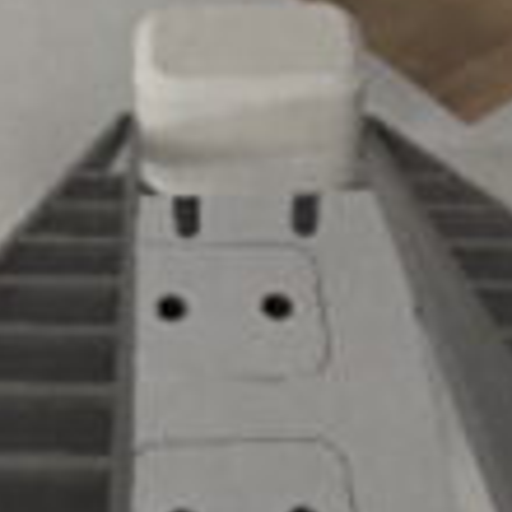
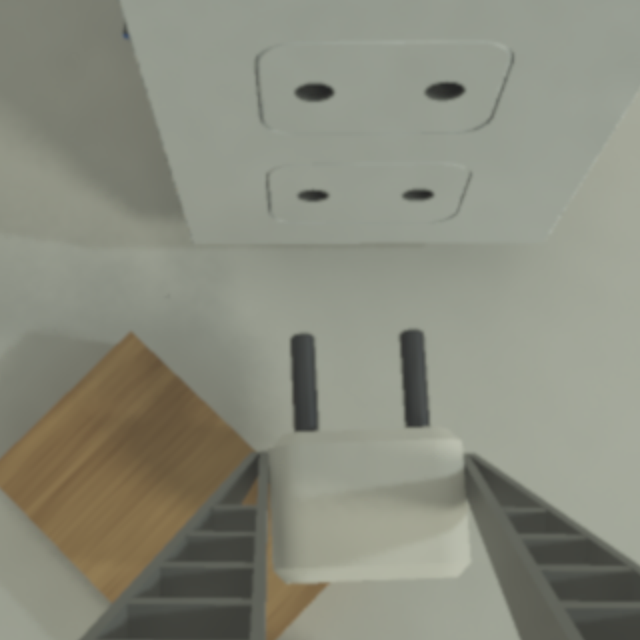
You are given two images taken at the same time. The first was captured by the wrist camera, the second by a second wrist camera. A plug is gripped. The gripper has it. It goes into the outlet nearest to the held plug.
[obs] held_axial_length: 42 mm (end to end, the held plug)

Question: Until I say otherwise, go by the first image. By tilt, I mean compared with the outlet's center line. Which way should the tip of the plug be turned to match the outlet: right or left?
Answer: Left

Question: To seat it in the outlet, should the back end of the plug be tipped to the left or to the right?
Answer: right

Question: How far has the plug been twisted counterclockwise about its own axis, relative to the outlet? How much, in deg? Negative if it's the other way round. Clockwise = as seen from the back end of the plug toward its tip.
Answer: -1.8

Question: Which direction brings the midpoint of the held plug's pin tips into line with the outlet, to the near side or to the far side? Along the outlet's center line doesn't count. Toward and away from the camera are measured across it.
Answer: far side

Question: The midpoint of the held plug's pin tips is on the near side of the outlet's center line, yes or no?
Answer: yes
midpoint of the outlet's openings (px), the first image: (224, 307)
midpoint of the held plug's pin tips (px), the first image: (245, 229)
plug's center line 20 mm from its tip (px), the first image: (247, 146)
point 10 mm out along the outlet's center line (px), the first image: (227, 274)
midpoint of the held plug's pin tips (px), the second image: (356, 333)
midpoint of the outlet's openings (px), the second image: (365, 195)
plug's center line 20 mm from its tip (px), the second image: (363, 447)
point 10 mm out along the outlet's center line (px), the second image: (366, 247)
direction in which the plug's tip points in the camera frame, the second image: [-0.04, -0.98, 0.20]
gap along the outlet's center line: 26.6 mm
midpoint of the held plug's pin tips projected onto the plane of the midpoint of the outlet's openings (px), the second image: (355, 189)
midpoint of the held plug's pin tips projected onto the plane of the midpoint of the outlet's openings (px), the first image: (236, 320)
